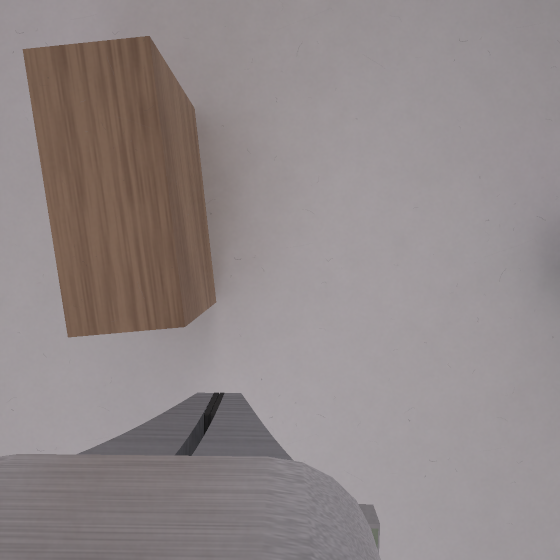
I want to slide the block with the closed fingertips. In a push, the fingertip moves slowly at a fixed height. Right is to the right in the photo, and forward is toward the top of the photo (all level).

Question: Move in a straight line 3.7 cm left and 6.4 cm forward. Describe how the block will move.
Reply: It slides, and turns clockwise by about 10° (seen from above).

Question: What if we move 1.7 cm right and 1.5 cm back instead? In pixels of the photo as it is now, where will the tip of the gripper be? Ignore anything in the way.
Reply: [261, 446]

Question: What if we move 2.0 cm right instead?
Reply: [268, 411]
